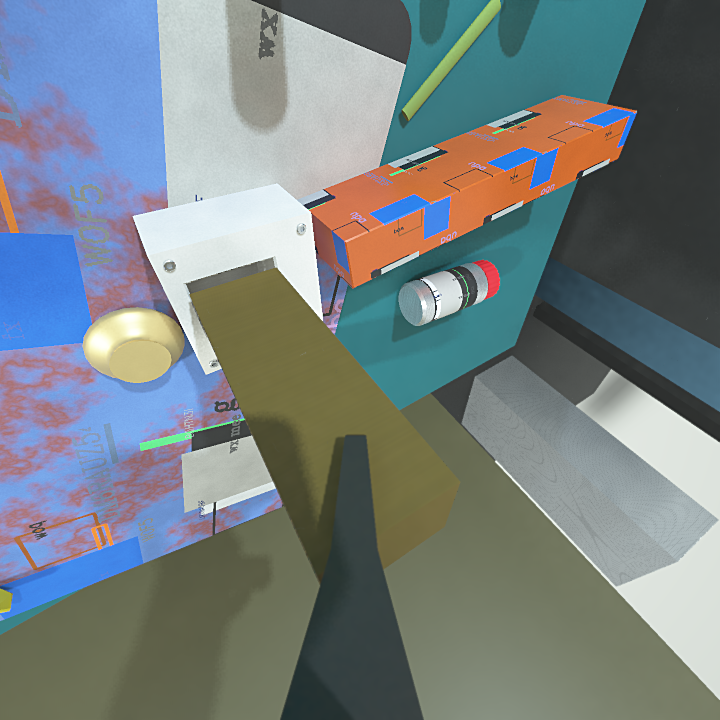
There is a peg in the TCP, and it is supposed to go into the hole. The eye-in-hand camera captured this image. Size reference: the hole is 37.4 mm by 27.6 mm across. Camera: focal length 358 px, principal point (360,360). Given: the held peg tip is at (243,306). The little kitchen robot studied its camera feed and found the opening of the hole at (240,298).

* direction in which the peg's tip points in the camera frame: [-0.51, -0.59, 0.62]
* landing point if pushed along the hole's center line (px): (238,299)

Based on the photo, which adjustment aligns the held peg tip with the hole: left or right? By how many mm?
1.0 mm right

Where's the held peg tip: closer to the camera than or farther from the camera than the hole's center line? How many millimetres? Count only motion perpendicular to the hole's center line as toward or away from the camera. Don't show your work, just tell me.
0.5 mm farther

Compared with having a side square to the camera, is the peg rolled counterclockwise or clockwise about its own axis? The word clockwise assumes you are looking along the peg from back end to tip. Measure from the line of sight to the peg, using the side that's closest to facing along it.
clockwise

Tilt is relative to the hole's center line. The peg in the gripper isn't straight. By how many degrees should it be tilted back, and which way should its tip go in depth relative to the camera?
2.2°, tip toward the camera

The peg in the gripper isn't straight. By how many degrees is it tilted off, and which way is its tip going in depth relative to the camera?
2.2°, tip away from the camera
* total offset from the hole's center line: 1.1 mm
